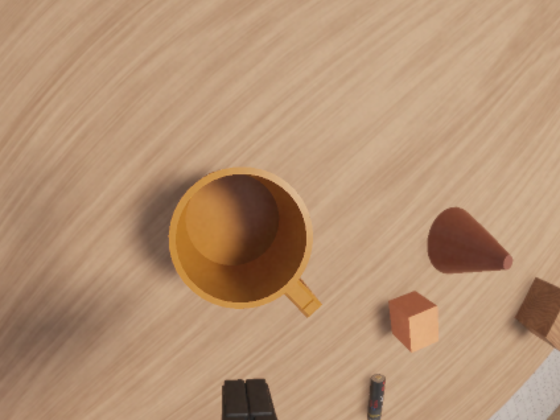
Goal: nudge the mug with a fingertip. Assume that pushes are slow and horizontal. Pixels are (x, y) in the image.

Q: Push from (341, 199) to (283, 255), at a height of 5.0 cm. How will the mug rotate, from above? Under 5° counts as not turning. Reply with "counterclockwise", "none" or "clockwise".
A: clockwise
